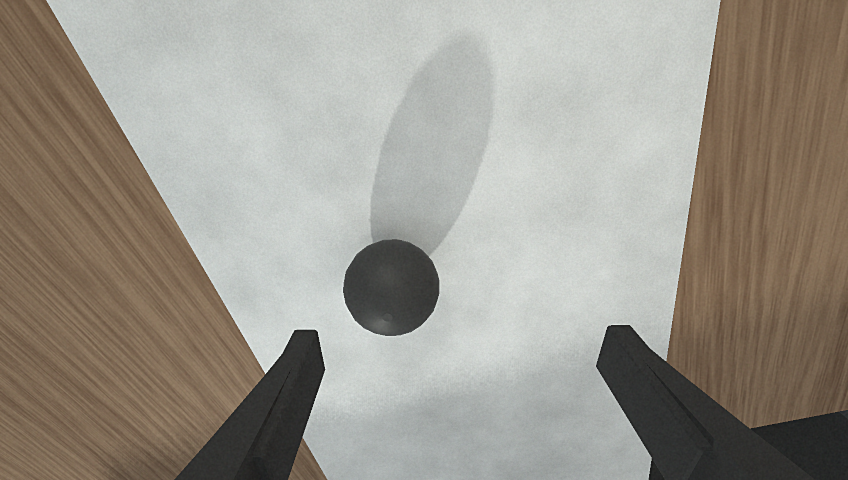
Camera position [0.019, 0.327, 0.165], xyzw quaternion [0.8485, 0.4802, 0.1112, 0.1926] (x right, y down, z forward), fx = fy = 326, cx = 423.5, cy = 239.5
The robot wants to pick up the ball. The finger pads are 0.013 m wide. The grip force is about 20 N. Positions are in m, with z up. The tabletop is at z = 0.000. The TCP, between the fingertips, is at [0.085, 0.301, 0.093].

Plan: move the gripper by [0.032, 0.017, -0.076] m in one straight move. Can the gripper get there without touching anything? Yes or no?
No

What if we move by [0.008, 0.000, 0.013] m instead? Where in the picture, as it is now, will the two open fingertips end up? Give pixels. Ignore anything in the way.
[327, 407] and [634, 402]

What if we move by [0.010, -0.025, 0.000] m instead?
[280, 400] and [533, 396]

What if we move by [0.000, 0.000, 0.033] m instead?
[277, 469] and [680, 464]
